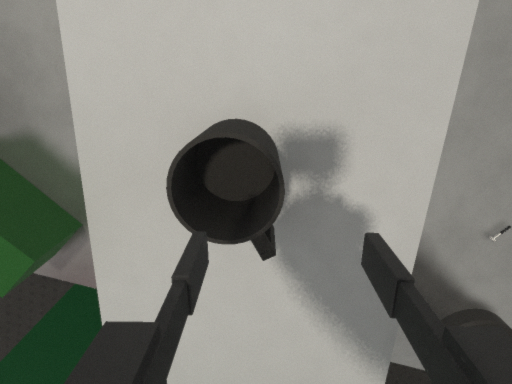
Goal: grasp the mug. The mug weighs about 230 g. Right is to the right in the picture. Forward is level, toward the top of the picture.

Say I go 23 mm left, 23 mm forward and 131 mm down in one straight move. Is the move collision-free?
No.
